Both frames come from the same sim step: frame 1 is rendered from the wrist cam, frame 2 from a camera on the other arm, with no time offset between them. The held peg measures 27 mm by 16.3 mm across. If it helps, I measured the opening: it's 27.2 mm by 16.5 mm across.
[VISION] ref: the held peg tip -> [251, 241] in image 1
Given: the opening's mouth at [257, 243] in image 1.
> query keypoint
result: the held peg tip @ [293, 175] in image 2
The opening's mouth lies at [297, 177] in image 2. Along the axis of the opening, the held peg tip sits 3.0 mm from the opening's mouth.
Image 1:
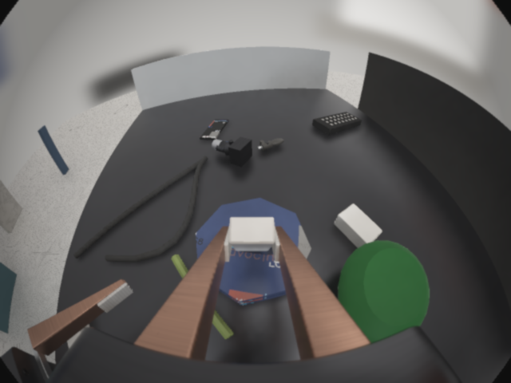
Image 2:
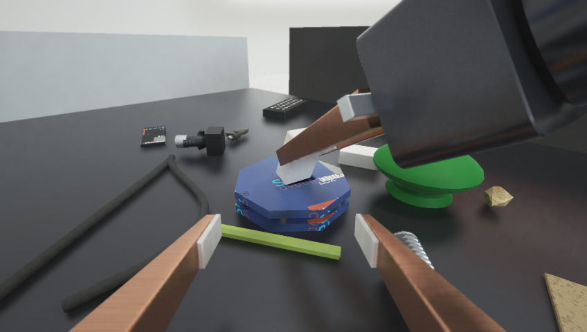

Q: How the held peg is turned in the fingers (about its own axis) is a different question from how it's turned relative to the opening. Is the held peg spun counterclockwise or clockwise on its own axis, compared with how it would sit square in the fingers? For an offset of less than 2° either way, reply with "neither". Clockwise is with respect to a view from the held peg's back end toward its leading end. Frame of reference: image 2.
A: neither

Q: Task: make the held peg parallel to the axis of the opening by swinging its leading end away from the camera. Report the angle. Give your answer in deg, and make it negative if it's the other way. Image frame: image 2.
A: -15

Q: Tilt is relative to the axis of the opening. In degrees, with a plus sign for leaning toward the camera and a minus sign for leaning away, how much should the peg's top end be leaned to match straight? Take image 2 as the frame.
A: -15°

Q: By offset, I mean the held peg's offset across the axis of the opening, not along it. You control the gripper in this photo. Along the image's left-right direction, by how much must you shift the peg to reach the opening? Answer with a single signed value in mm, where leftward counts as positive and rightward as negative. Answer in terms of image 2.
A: -3.8 mm

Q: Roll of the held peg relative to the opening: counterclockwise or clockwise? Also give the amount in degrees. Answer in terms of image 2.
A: 10° counterclockwise

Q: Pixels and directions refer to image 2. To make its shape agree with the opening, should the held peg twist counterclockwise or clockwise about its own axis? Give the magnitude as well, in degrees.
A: 10° clockwise

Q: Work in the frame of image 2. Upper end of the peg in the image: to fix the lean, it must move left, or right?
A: left

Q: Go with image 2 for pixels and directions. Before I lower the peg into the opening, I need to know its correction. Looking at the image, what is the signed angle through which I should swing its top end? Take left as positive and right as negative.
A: 13°

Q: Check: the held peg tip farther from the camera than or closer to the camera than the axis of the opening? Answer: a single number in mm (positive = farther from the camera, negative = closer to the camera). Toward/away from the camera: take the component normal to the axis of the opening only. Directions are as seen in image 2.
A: -1.8

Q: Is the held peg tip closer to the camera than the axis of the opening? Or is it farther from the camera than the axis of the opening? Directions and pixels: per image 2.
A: Closer
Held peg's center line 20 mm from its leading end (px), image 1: [251, 237]
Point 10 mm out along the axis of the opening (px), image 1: [256, 237]
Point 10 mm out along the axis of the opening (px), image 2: [297, 167]
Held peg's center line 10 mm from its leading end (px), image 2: [296, 167]
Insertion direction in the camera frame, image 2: [-0.02, 0.90, 0.44]
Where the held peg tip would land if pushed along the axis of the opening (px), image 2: [293, 178]
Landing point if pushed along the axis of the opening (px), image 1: [252, 242]
